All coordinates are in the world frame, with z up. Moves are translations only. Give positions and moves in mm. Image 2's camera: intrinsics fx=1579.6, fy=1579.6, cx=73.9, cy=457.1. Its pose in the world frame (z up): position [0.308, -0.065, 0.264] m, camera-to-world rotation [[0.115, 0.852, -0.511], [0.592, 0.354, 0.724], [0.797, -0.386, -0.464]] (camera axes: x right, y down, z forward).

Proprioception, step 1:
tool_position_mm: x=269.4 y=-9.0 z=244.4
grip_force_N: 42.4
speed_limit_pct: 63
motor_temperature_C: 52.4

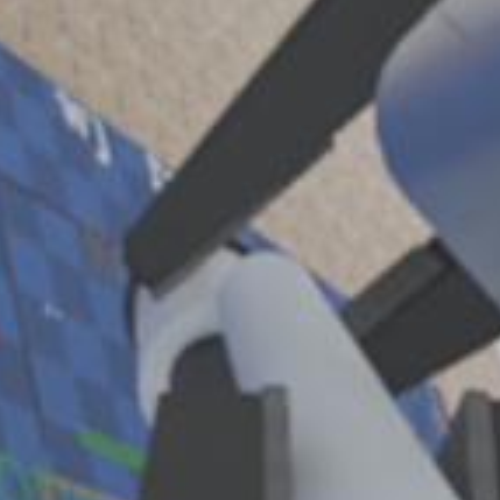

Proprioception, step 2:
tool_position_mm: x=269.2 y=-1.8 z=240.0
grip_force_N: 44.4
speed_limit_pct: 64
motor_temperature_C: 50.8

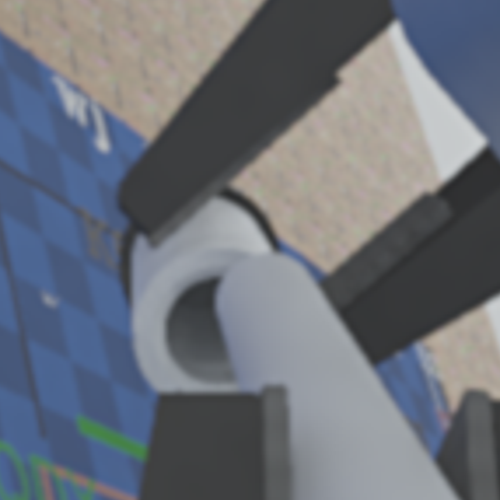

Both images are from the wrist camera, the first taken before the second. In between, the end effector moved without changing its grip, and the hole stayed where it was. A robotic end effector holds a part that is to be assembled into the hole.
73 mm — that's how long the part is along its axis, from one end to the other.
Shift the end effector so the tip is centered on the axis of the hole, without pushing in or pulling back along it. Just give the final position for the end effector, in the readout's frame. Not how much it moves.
x=270.9 y=-2.1 z=235.6
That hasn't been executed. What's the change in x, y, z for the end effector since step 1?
x=-0.2 y=7.2 z=-4.4
